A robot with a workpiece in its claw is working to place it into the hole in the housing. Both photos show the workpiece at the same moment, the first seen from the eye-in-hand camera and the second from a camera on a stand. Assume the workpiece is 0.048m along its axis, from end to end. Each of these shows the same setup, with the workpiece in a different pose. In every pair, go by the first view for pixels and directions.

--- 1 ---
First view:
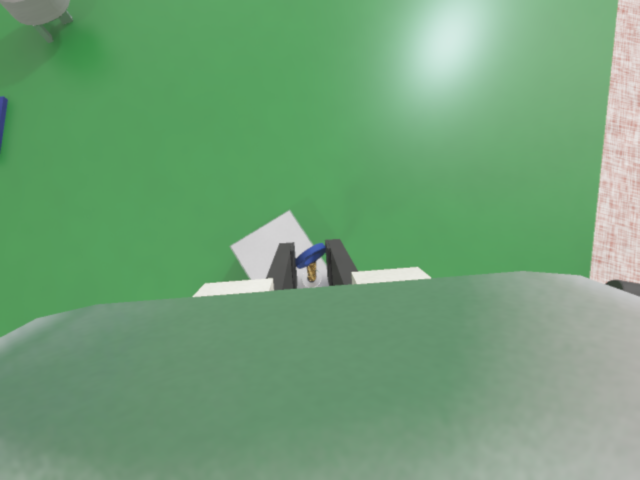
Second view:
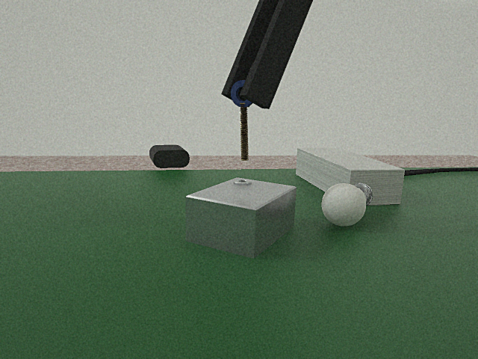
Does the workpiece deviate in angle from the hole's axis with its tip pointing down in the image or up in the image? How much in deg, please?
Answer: 4.0 deg down

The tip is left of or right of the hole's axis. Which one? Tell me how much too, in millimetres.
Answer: 0.6 mm right

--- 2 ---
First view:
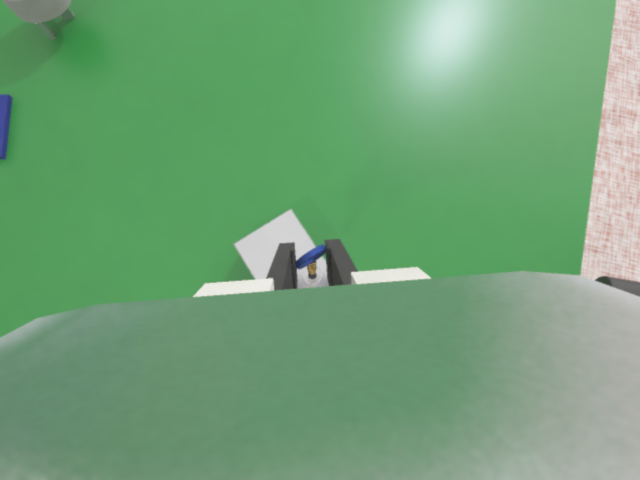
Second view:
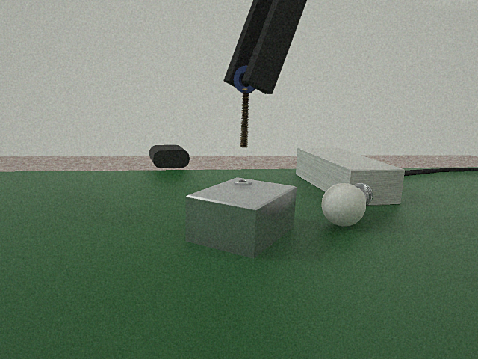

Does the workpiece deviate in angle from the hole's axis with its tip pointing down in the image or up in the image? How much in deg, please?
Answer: 0.0 deg

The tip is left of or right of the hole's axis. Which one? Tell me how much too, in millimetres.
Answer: 0.0 mm

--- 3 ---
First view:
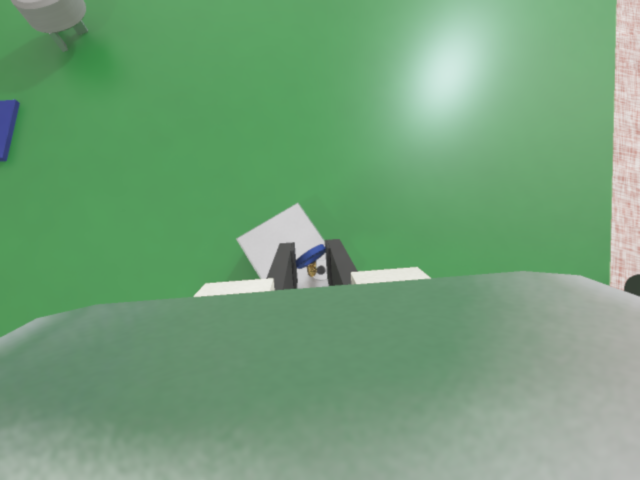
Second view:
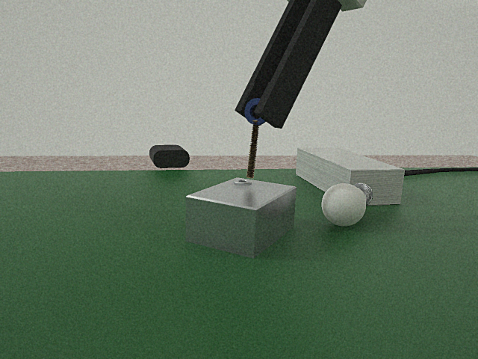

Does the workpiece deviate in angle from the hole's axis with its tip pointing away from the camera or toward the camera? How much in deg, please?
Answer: 5.0 deg away

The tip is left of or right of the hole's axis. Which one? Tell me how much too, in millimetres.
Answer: 5.0 mm left

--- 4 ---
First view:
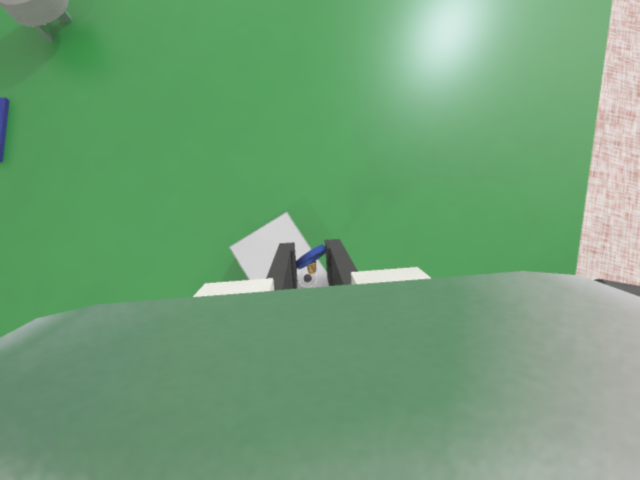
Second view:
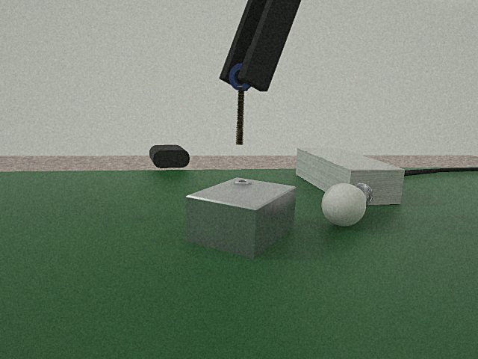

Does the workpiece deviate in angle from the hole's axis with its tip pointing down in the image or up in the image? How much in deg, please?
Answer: 0.0 deg

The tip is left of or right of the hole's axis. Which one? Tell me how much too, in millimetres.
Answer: 2.8 mm right
